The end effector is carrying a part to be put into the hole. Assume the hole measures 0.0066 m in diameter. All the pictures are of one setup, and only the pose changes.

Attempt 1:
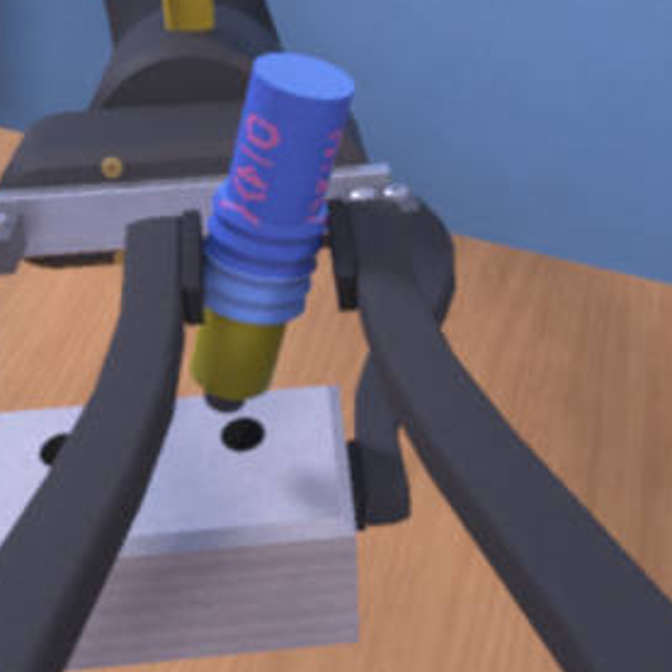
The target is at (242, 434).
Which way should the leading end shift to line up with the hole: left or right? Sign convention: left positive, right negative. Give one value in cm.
-0.21
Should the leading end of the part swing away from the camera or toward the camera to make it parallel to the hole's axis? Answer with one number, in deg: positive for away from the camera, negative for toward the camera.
5.1
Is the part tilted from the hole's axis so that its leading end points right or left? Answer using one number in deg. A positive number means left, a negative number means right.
16.2
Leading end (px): (224, 400)

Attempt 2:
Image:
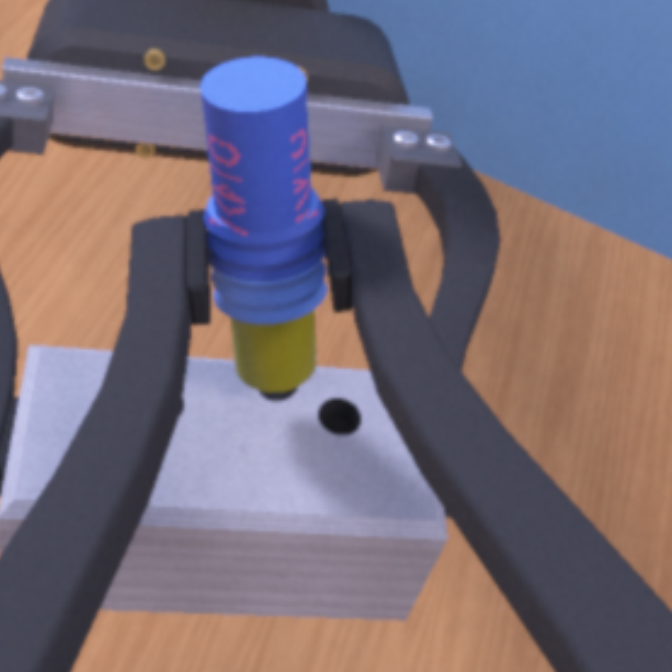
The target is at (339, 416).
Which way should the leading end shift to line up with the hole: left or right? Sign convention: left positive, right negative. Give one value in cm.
-0.98
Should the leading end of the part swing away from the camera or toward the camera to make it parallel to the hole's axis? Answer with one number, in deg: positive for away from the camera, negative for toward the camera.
5.2
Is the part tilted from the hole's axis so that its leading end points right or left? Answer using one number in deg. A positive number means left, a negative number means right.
-13.9
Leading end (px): (278, 387)

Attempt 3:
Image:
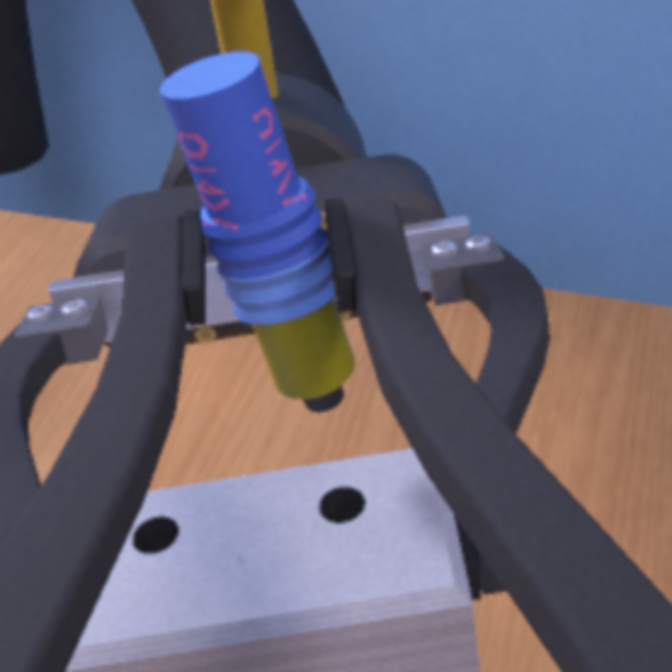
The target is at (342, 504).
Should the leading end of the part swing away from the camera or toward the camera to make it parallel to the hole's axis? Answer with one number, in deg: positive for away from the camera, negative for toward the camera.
5.7
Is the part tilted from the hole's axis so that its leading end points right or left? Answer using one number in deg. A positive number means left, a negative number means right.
-7.0
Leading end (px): (325, 399)
